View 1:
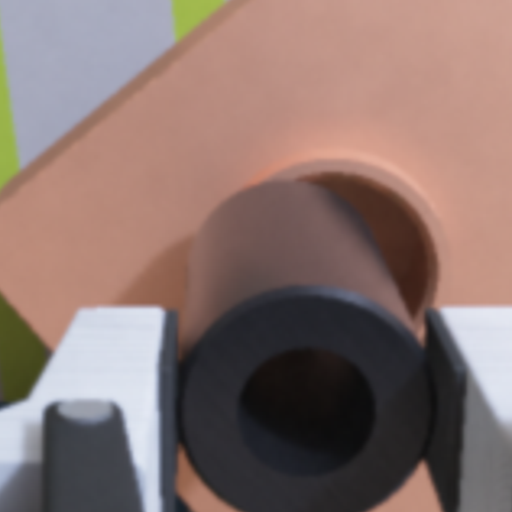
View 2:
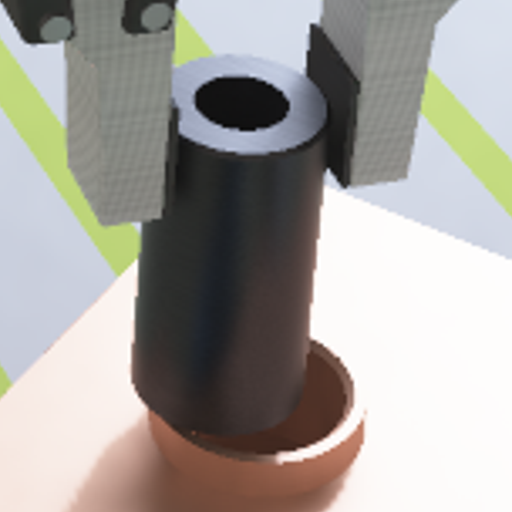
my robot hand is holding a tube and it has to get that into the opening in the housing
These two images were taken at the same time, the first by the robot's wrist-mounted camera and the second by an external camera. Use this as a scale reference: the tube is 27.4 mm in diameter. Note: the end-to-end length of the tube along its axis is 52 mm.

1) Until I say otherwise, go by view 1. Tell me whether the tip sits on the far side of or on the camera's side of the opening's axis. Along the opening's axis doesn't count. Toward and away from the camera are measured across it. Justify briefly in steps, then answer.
View 1: tip at (283, 275), opening at (331, 276)
View 2: tip at (216, 377), opening at (258, 387)
Let g be the gap along the axis, d the offset away from view 1's camera, and s the offset to the right in view 1
s ≈ -6.7 mm
In view 1 it looks -0.9 mm out along the axis: 0.29 g + 0.95 d + 0.06 s = -0.9
In view 2 it looks 1.0 mm out along the axis: 0.76 g - 0.58 d + 0.3 s = 1.0
Solving: g = 2.9 mm, d = -1.4 mm
Final answer: camera's side
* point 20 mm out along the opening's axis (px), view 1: (336, 321)
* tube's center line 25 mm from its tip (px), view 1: (293, 331)
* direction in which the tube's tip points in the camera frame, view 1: [0.00, -0.32, 0.95]
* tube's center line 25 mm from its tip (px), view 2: (228, 248)
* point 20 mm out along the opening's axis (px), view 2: (263, 287)
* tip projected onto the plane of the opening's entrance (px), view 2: (216, 391)
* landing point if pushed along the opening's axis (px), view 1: (283, 269)
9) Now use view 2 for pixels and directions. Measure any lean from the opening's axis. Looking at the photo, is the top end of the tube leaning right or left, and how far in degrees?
Right, 2°
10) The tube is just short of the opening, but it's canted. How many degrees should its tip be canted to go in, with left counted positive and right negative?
-2°
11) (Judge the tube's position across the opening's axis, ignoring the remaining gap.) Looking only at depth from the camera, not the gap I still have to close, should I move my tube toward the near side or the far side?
Toward the far side.
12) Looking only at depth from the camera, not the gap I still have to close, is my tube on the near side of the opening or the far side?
It's on the near side.
